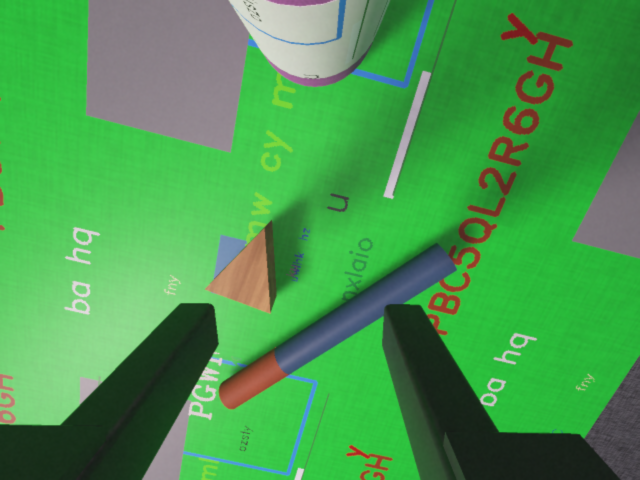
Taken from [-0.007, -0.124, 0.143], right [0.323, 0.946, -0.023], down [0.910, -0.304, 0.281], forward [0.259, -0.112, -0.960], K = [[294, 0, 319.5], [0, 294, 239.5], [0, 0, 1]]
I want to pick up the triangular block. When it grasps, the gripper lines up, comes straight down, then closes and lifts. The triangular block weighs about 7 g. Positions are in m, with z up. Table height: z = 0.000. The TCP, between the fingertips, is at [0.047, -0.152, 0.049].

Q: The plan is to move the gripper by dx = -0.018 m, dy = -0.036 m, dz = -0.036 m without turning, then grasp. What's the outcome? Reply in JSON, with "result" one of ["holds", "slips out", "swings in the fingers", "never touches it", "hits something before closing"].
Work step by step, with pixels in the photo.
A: Open fingertips: [160, 272] and [284, 272]
Their height above the table: 0.013 m
Way in: clear.
The fingers overlap it by 0.006 m from their tips.
Width at the pads: 0.029 m
Once gripped, the pads press on it head-on.
Weight: about 7 g
Center of mass: [251, 270], 0.003 m horizontally from the middle of where it's gripped
The pads can hold that.
Answer: {"result": "holds"}

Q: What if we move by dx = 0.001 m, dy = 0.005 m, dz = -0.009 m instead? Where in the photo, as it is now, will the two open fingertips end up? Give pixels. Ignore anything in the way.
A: [238, 309] and [391, 310]

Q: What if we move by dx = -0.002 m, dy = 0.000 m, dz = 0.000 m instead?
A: [214, 318] and [380, 319]
